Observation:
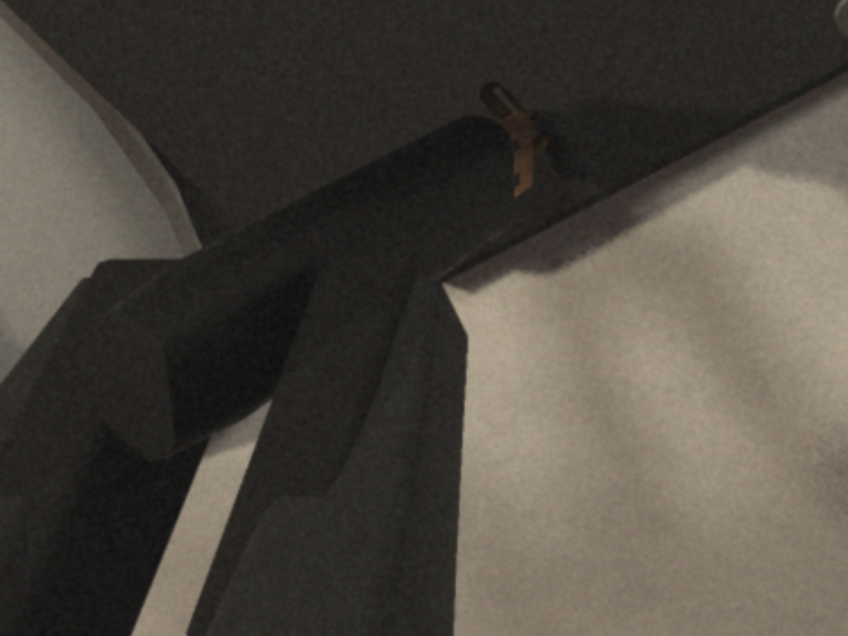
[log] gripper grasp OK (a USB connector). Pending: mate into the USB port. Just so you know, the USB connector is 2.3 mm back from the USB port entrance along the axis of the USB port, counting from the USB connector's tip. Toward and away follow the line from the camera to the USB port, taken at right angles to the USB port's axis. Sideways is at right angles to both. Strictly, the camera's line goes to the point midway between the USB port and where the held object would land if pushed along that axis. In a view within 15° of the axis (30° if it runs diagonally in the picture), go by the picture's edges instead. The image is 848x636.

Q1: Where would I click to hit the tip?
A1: [522, 150]

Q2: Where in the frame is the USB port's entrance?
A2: [513, 117]

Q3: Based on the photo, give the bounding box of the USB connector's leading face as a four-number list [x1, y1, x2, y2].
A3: [510, 111, 534, 188]

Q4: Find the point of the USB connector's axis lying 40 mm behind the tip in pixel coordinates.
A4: [210, 341]

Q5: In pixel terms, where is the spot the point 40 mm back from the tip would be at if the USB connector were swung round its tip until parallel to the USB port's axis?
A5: [325, 473]

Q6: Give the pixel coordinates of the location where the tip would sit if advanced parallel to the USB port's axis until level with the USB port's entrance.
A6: [530, 137]

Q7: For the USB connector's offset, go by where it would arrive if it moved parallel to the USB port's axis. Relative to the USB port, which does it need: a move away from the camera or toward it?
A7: toward

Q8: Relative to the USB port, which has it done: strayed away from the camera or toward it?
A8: away

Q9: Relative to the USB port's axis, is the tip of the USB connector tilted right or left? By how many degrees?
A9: Right, 16.2°

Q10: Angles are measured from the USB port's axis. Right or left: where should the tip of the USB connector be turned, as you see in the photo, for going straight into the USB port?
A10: left

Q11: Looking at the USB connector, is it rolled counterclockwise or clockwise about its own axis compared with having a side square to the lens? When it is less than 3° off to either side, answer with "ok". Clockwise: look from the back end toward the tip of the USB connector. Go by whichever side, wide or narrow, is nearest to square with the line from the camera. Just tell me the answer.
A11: Clockwise

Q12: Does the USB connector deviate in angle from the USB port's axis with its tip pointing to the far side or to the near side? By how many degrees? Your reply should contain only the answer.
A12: Far side, 6.7°

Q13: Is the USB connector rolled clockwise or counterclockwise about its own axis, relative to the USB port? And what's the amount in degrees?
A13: Clockwise, 33.3°

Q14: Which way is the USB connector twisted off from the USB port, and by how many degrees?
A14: Clockwise, 33.3°
